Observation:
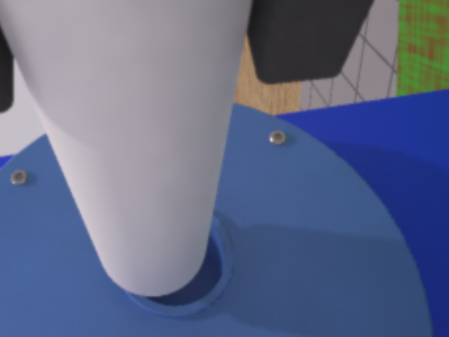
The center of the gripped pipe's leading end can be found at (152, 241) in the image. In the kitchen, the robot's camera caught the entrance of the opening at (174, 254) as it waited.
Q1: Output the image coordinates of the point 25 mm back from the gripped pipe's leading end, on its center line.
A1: (148, 205)

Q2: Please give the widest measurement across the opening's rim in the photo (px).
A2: 102

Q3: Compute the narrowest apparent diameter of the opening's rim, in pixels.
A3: 98

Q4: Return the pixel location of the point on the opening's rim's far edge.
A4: (170, 207)

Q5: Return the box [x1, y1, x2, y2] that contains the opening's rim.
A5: [123, 207, 225, 306]

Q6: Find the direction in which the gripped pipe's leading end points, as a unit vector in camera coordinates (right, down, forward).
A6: [0.03, 0.45, 0.89]

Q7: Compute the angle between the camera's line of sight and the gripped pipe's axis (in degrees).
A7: 18

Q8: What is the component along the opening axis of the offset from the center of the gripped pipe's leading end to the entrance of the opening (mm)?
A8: 10.3

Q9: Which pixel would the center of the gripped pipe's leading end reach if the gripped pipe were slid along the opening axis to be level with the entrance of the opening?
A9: (153, 254)

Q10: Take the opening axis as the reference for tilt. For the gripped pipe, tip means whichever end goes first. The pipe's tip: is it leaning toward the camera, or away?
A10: away

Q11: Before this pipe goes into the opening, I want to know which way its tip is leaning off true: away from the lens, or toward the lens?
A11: Away from the lens

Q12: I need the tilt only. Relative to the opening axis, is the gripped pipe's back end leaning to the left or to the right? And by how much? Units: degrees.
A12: 0°
